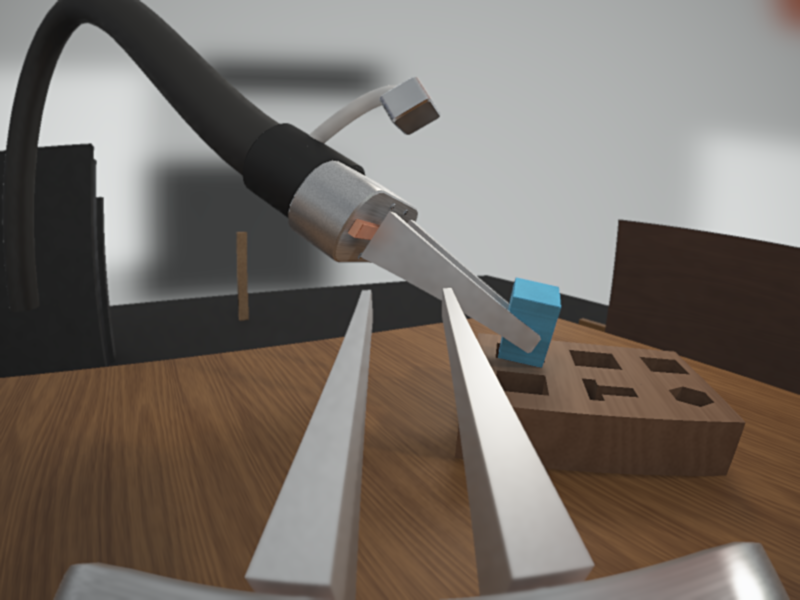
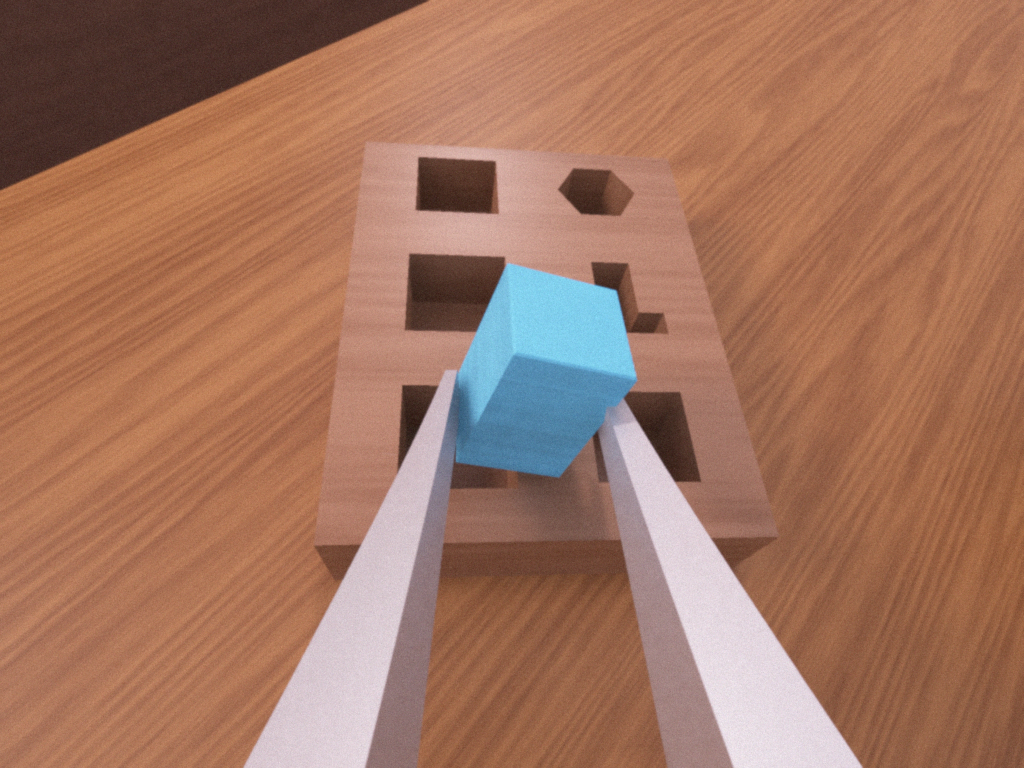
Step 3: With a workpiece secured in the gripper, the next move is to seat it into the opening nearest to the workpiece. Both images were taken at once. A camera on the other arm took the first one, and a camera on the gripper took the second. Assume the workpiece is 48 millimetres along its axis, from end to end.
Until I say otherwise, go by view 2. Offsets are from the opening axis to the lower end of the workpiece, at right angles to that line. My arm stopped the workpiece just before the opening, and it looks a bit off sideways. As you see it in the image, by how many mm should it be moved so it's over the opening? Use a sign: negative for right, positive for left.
+14.2 mm
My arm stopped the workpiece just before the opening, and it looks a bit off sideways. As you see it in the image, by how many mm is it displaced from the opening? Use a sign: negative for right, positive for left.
-14.2 mm
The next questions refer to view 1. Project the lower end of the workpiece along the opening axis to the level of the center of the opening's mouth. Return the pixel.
(520, 358)
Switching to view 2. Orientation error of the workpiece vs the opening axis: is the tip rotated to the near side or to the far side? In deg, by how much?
Near side, 9°
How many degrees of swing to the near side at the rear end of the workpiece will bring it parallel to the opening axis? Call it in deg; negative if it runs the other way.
9
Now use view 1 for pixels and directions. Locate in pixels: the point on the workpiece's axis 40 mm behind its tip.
(534, 301)
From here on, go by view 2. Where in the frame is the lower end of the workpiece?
(506, 426)
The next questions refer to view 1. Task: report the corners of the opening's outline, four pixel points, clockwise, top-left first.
(496, 342), (541, 347), (545, 362), (495, 357)
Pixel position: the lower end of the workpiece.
(521, 351)
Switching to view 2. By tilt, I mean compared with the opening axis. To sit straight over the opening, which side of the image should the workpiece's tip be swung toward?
Right
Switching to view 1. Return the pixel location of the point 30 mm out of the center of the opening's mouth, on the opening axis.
(524, 312)
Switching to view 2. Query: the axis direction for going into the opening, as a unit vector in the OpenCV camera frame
[-0.10, 0.53, 0.84]
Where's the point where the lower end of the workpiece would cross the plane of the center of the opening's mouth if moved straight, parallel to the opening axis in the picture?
(504, 434)
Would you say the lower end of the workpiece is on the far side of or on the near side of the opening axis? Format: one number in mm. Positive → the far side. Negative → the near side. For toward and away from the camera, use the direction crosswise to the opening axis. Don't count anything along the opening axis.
1.8
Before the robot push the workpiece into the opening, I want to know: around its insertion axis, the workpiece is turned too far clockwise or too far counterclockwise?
Too far clockwise
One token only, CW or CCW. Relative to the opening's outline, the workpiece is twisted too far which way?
CW
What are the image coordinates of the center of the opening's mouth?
(457, 434)
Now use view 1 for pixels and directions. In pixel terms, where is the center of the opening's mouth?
(519, 352)
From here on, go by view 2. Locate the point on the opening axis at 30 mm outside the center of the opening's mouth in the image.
(460, 382)
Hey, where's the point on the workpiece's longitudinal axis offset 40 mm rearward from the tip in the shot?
(558, 338)
